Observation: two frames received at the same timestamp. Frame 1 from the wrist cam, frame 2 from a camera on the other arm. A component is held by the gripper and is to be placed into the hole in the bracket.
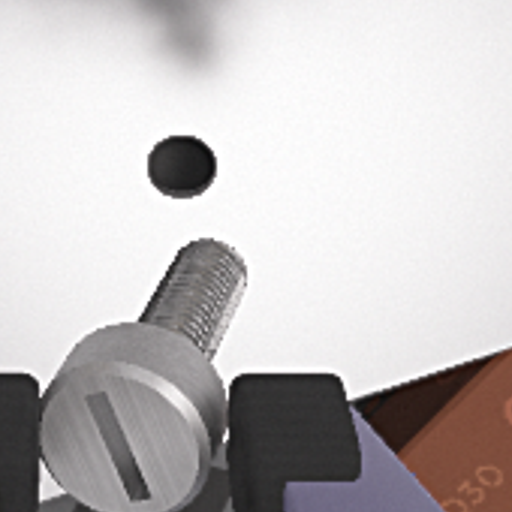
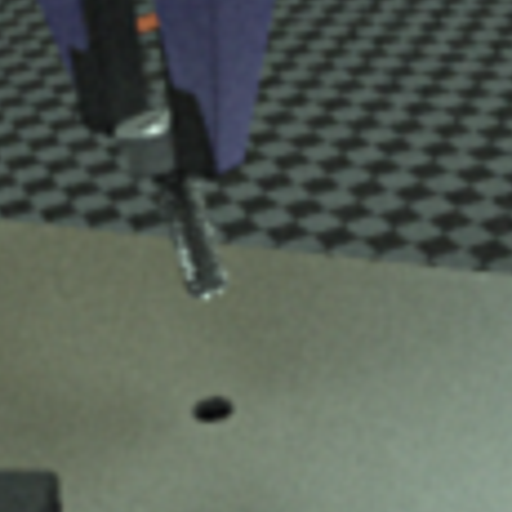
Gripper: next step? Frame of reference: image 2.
Swing the component's rear end 8° right and 11° to the near side, pivoting on its tip. Move the component 1.9 mm left and 1.4 mm to the far side. Then push it straight in.
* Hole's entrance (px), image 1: [181, 167]
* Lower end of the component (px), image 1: [210, 271]
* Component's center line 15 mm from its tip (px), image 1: [159, 369]
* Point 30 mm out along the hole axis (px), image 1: [179, 338]
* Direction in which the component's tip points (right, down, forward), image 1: [0.29, -0.39, 0.88]
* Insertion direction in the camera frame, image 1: [0.05, -0.41, 0.91]
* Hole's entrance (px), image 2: [213, 409]
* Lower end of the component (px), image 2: [208, 290]
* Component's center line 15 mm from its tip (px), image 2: [177, 188]
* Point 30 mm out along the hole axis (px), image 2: [185, 229]
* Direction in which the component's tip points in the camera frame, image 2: [0.25, 0.90, 0.36]
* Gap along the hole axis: 20.9 mm
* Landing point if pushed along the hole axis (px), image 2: [227, 413]
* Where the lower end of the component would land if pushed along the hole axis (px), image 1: [208, 160]
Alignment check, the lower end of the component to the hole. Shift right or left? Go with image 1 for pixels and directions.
Left
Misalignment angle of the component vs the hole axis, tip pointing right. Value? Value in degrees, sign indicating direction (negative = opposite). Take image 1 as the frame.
14
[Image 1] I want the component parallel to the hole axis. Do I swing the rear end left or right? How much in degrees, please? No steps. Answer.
Right, 14°
